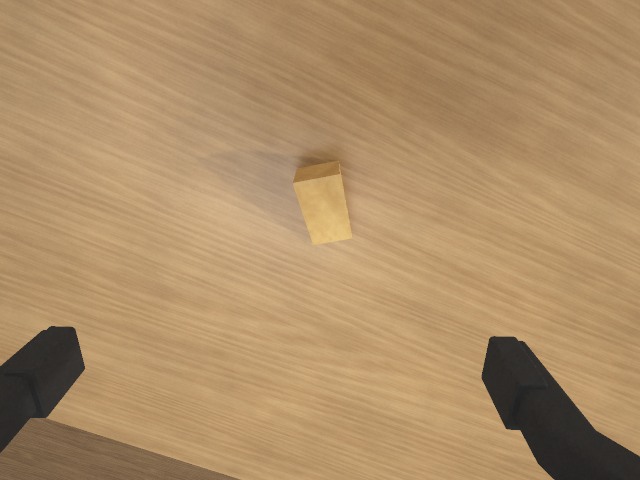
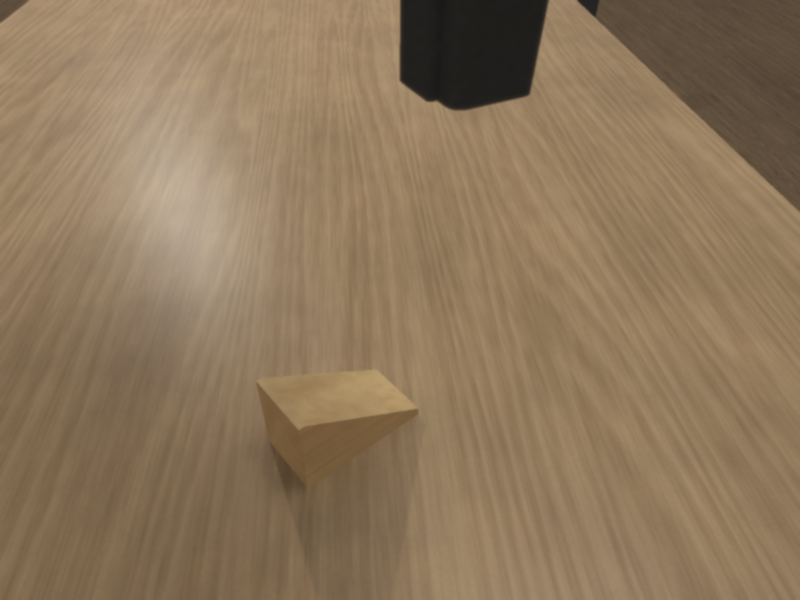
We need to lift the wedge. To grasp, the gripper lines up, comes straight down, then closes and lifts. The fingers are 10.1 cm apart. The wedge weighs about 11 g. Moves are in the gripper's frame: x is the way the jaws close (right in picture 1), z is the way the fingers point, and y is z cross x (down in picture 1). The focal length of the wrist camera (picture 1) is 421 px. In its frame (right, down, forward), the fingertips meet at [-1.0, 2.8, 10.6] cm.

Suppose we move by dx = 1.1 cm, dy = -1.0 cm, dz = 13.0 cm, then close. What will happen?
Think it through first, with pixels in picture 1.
Open fingertips: [230, 178] and [423, 182]
Their height above the table: 1.2 cm
Way in: clear.
The fingers overlap it by 1.7 cm from their tips.
Width at the pads: 2.4 cm
Once gripped, the pads press on it head-on.
Weight: about 11 g
Center of mass: [323, 198], 1.2 cm horizontally from the middle of where it's gripped
The pads can hold that.
Answer: It's held firmly, and lifts cleanly.
